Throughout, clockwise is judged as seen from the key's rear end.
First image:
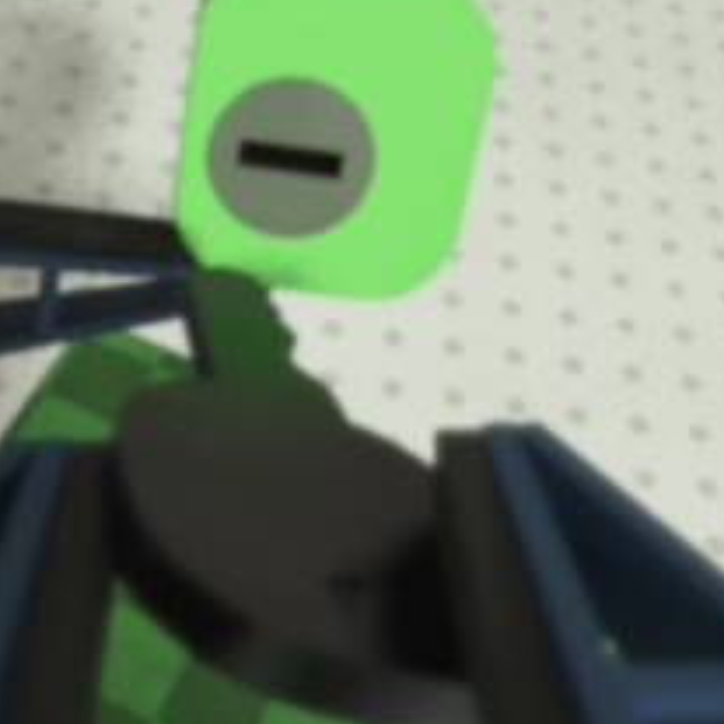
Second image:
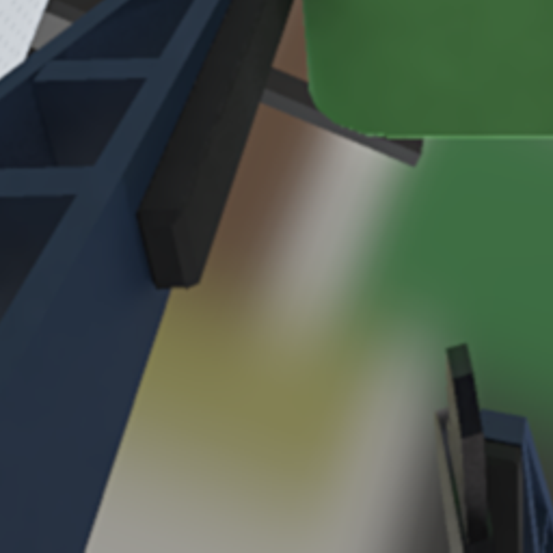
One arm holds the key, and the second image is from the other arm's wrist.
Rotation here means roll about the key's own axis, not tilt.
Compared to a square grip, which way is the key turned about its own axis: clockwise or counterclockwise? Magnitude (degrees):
Clockwise, 26 degrees
